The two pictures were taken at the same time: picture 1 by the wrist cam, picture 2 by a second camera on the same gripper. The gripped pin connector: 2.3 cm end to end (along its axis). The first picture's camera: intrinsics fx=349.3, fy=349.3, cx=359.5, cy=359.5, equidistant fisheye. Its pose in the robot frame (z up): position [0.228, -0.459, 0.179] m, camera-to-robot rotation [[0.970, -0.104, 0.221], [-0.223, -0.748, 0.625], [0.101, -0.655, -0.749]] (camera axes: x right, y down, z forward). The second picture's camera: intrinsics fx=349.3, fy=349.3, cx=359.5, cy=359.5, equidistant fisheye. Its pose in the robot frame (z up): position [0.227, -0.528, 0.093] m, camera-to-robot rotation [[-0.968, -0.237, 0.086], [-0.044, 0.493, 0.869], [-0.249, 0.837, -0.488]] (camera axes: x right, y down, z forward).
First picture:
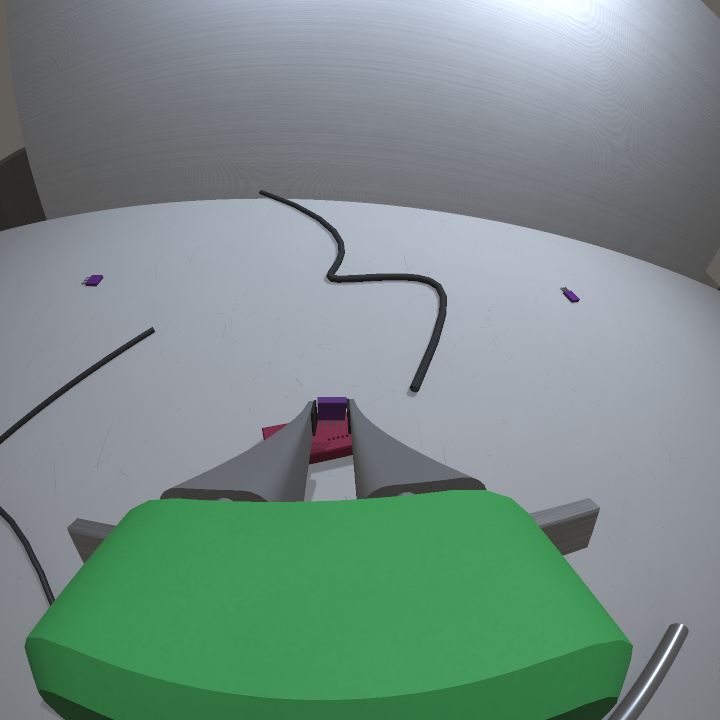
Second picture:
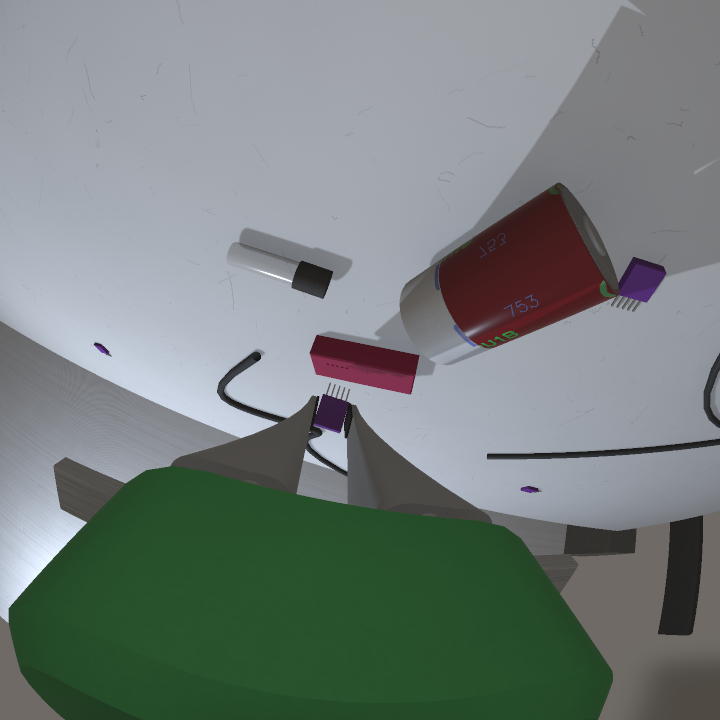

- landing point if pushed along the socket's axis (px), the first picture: [330, 433]
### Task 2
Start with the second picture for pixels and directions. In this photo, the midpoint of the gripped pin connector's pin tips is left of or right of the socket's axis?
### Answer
right
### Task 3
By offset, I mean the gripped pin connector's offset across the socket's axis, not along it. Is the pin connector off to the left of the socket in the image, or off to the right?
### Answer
It's off to the right.
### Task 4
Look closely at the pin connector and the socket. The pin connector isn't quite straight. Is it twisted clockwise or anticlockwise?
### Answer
clockwise
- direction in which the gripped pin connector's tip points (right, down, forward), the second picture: [0.25, -0.84, 0.49]
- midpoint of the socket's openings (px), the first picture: [338, 437]
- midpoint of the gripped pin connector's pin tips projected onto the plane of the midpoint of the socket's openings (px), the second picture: [344, 371]
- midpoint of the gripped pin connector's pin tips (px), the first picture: [330, 425]
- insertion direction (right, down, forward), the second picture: [0.25, -0.84, 0.49]
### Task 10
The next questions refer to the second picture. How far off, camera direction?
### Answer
2.7 mm too far from the camera.
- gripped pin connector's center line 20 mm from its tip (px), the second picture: [328, 422]
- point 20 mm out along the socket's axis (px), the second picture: [326, 401]
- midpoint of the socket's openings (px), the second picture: [337, 366]
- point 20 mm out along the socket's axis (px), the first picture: [340, 418]
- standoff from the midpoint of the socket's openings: 8.8 mm
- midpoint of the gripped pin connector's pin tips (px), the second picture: [339, 386]
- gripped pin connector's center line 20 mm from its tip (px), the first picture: [331, 403]
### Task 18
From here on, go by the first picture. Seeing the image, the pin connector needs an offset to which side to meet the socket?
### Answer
The right
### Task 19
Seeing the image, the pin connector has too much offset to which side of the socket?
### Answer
The left
